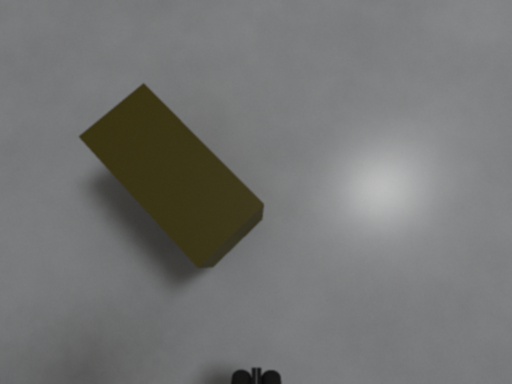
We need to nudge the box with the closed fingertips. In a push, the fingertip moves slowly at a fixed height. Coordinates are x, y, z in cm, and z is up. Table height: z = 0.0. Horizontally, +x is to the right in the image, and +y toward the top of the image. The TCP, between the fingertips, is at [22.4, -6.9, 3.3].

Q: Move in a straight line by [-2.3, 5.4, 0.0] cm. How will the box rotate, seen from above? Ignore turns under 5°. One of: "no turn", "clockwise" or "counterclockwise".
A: no turn

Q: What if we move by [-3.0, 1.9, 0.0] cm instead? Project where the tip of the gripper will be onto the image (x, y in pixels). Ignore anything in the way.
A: [175, 323]

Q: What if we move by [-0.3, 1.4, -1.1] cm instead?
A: [248, 332]

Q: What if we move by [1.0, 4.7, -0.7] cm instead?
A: [279, 248]
